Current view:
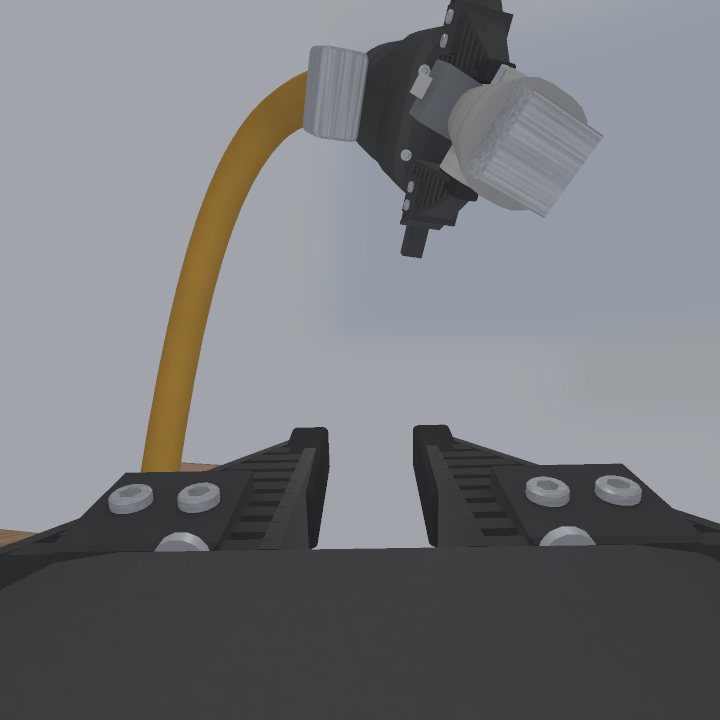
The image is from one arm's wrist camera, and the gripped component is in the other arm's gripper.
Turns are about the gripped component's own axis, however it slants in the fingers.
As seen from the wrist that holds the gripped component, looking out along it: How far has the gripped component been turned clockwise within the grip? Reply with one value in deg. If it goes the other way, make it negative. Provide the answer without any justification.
-17.0
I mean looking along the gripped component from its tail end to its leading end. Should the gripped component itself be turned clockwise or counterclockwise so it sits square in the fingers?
clockwise
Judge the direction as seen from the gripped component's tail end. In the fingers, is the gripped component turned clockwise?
no
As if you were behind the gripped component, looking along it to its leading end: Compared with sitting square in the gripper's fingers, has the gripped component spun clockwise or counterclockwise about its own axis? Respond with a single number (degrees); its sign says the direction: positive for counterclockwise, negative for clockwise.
17.0
